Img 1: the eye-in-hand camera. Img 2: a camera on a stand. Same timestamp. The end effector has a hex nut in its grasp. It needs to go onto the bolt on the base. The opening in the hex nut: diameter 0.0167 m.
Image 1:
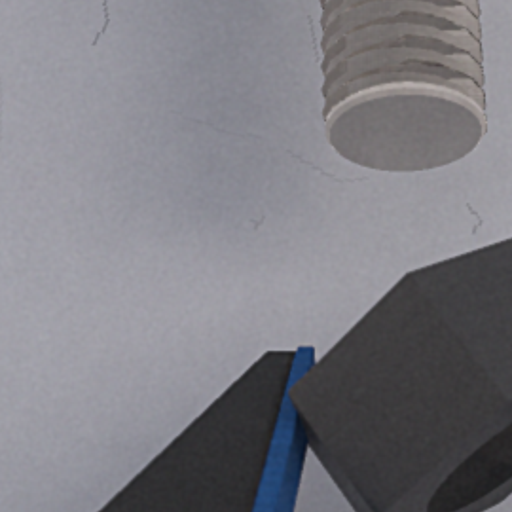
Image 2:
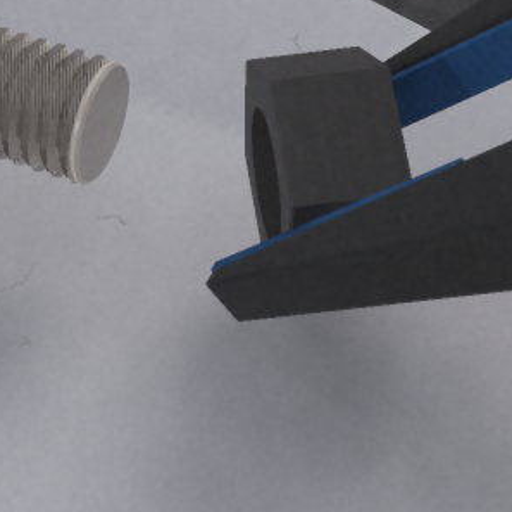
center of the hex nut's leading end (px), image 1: x=415, y=341
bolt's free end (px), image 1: x=405, y=135
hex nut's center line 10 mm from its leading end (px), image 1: x=480, y=425
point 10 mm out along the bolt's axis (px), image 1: x=409, y=230
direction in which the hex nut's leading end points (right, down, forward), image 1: [-0.58, -0.76, 0.30]
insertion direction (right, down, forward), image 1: [-0.04, -0.95, 0.31]
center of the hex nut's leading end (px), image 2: x=266, y=178
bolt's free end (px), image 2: x=104, y=124
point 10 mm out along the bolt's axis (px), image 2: x=181, y=147
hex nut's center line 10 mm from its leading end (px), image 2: x=351, y=167
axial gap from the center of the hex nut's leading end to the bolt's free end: 20.6 mm
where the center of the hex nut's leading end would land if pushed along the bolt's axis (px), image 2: x=104, y=129
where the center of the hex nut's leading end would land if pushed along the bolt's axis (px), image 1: x=407, y=140
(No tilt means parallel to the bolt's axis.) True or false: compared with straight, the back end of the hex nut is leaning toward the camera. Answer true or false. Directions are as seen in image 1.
true
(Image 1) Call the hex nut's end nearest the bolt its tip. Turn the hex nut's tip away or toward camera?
toward
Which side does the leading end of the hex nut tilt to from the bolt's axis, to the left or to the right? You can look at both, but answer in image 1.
left
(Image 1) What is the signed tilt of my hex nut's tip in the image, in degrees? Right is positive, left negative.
-33°
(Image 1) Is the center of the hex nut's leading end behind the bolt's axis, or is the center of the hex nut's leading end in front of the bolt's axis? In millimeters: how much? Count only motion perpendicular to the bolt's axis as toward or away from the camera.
behind, 0.9 mm
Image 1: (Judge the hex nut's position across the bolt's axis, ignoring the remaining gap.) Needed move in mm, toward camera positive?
0.9 mm
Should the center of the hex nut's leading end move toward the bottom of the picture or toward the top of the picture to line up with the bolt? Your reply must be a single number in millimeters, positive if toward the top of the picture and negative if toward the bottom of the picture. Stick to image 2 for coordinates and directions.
0.6
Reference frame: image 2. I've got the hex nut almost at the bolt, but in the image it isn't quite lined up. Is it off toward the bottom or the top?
bottom
